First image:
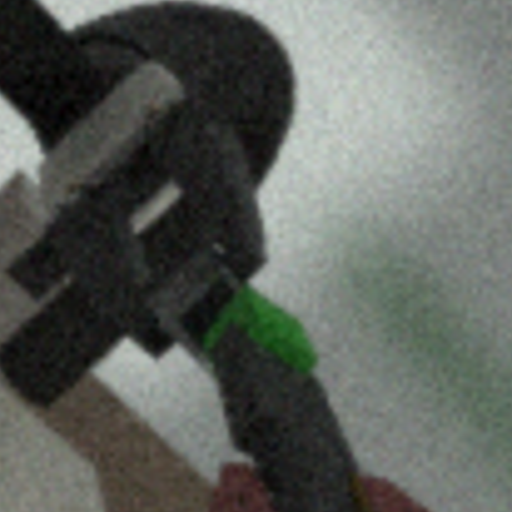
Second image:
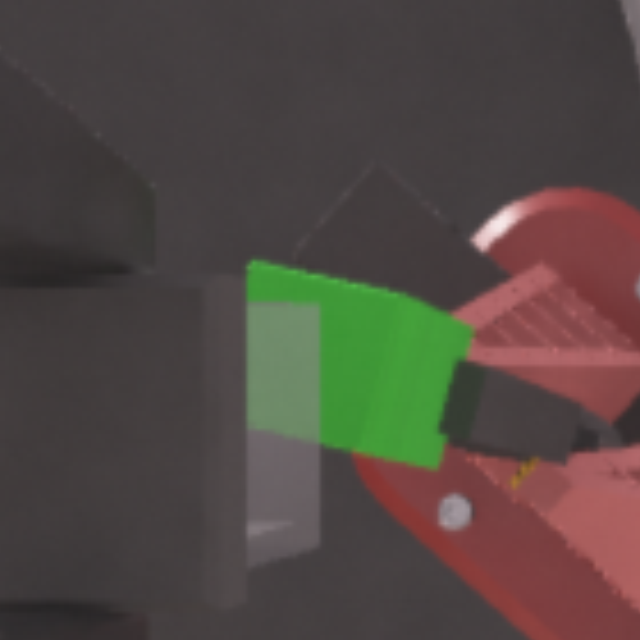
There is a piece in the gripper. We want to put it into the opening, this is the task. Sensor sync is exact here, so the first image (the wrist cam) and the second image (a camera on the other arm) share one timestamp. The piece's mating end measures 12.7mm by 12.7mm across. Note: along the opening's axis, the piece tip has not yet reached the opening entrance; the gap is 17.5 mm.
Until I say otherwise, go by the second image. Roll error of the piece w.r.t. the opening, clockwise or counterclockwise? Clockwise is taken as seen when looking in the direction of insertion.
Counterclockwise

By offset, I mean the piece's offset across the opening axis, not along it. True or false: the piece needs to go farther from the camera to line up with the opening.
True

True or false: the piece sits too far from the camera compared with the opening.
False

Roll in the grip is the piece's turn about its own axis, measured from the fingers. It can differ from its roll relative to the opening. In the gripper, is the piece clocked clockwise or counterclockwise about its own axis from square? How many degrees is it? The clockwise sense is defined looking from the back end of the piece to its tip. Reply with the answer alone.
Clockwise, 28 degrees

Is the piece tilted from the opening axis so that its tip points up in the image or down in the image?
Up

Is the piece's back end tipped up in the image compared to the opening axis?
No

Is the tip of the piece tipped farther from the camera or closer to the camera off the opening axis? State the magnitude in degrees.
Farther, 1 degree

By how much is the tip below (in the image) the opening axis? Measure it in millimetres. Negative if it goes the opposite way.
-4
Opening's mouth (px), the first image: (219, 324)
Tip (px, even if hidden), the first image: (251, 328)
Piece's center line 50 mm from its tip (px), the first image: (294, 452)
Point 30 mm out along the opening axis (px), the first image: (256, 374)
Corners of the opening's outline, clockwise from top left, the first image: (171, 324), (222, 276), (266, 324), (215, 370)
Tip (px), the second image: (305, 355)
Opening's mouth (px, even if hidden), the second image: (197, 425)
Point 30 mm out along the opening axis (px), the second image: (331, 408)
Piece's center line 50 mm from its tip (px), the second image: (478, 412)
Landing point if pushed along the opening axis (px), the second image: (224, 359)
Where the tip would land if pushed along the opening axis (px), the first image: (230, 302)
